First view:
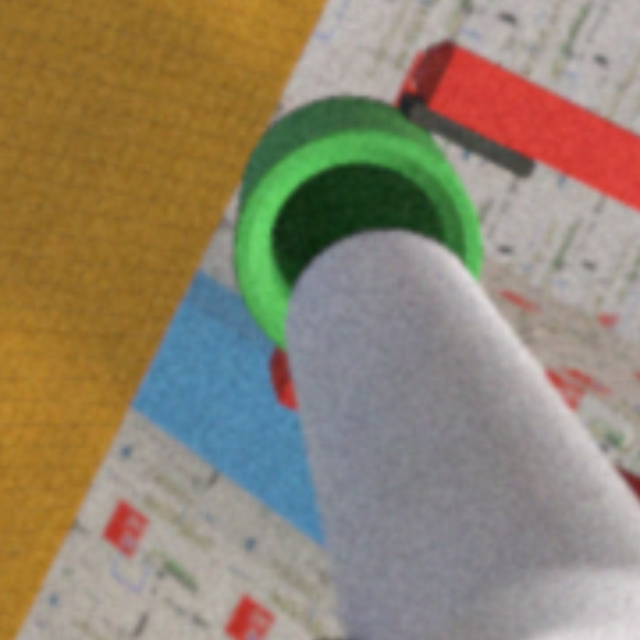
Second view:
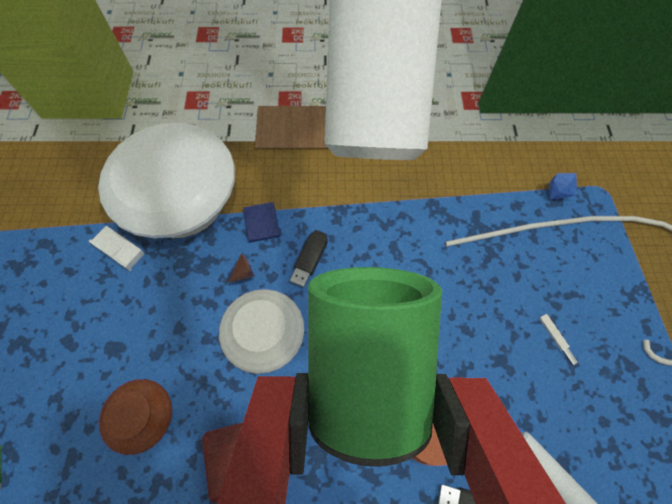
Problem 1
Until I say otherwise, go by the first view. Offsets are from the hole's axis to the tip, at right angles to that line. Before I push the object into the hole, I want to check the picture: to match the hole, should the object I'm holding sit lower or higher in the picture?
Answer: higher

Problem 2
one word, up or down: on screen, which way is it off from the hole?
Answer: down

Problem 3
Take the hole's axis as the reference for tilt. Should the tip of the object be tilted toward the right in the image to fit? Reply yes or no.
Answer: yes

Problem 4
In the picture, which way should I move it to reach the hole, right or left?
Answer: left

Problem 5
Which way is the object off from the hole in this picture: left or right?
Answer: right
